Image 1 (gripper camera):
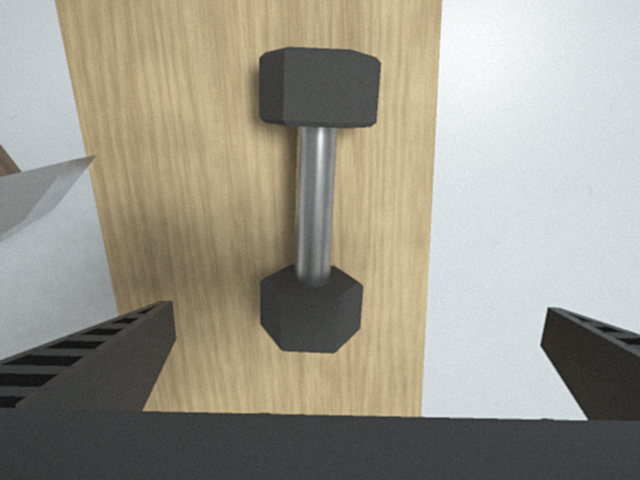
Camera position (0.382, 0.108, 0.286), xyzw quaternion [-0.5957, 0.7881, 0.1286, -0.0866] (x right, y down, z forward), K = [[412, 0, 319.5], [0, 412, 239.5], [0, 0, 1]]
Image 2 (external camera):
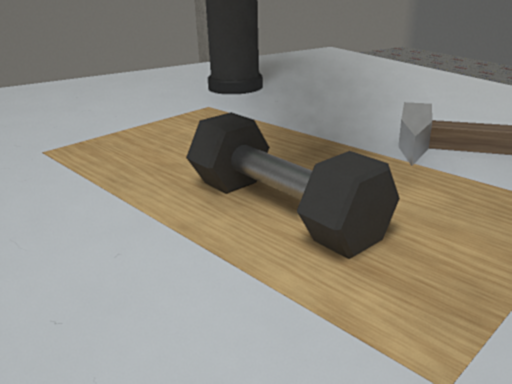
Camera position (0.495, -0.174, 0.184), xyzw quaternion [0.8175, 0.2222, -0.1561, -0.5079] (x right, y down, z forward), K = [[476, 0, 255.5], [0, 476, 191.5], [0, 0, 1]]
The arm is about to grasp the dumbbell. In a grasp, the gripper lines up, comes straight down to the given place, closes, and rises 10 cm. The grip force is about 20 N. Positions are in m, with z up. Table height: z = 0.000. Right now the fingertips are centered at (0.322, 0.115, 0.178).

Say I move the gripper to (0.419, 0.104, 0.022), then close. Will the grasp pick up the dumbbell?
No

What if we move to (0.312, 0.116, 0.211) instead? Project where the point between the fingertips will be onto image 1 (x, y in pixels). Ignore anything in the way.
(377, 433)

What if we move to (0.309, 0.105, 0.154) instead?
(388, 311)

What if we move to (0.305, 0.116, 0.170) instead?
(366, 354)

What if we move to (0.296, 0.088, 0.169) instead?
(455, 358)

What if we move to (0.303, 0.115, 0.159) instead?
(367, 341)

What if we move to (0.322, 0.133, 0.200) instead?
(295, 385)

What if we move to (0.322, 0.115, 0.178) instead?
(359, 322)

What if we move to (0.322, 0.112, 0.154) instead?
(362, 286)
